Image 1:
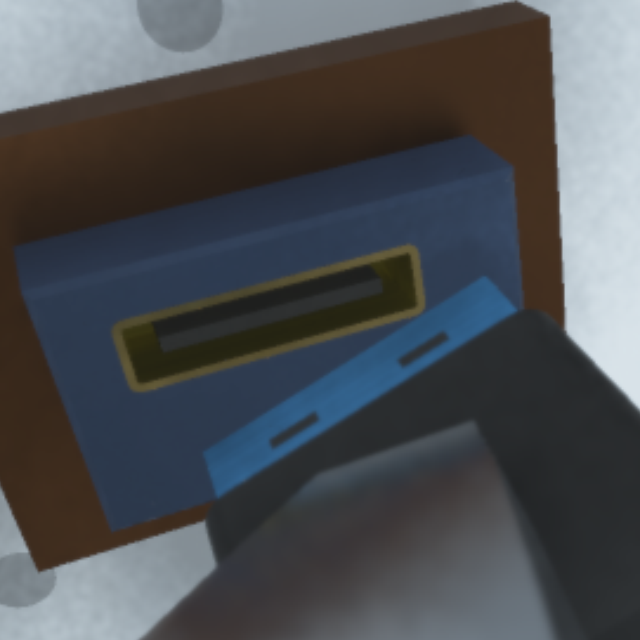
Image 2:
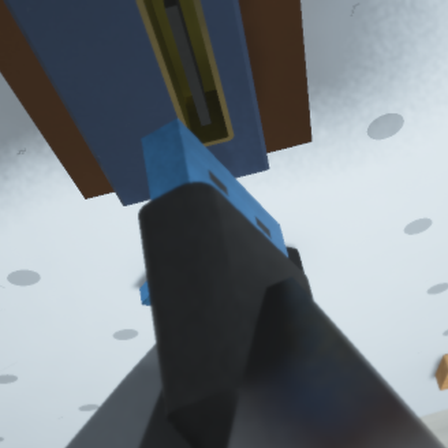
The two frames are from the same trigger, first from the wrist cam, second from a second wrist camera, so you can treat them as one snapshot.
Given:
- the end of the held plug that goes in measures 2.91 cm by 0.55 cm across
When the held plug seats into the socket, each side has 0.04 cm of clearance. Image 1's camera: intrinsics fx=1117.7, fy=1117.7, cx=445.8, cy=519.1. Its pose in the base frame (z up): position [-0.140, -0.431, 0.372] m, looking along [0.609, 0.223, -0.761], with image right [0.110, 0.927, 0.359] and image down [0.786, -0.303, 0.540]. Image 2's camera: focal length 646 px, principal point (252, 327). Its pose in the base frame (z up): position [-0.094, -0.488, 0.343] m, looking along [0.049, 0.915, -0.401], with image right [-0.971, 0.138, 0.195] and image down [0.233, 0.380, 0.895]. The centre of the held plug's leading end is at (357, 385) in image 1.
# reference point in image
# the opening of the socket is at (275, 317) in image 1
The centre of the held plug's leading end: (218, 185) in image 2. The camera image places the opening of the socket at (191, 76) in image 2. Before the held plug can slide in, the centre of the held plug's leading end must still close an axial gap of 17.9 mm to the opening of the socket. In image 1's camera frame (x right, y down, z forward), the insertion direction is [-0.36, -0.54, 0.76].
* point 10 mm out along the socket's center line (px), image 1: (301, 360)
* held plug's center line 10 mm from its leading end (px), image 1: (389, 441)
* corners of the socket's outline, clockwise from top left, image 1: (120, 329), (410, 252), (417, 306), (138, 384)
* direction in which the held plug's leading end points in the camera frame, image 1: [-0.32, -0.55, 0.77]
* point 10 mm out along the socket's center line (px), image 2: (202, 128)
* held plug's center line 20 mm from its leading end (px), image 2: (245, 308)
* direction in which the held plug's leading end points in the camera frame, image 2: [-0.19, -0.88, 0.44]
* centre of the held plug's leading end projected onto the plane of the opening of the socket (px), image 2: (198, 91)
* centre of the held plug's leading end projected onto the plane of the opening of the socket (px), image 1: (304, 306)
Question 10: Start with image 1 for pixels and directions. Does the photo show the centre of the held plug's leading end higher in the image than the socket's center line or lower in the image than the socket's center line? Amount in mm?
higher, 0.7 mm
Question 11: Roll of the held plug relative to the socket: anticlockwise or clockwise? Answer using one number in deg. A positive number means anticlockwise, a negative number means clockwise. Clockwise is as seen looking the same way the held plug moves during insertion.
19
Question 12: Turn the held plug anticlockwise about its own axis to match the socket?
no
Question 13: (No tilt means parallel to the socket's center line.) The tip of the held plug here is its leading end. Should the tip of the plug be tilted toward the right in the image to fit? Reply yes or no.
no
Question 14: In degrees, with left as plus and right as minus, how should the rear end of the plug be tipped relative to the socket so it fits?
-2°
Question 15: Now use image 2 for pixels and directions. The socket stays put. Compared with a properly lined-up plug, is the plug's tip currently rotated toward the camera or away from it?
The tip is rotated 2° away from the camera.
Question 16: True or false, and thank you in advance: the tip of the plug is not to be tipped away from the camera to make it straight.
True
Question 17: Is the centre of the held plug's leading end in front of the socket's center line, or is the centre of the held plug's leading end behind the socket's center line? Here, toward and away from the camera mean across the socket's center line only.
behind
